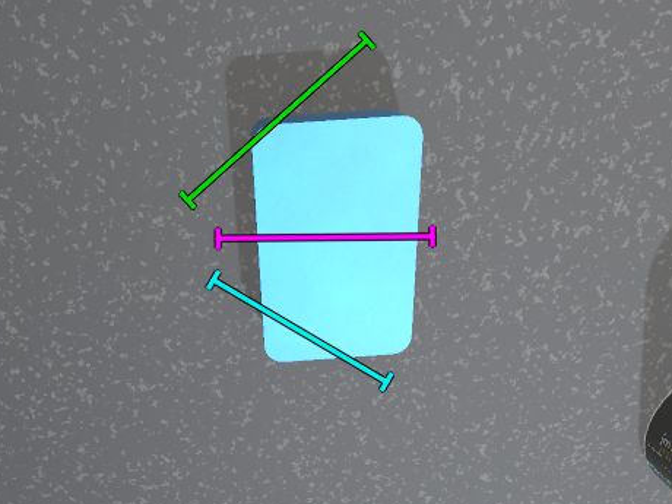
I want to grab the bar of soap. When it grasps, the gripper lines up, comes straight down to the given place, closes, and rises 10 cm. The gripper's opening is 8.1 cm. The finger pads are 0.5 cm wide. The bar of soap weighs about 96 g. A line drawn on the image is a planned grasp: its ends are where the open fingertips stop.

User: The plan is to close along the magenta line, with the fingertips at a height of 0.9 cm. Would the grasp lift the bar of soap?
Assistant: Yes.
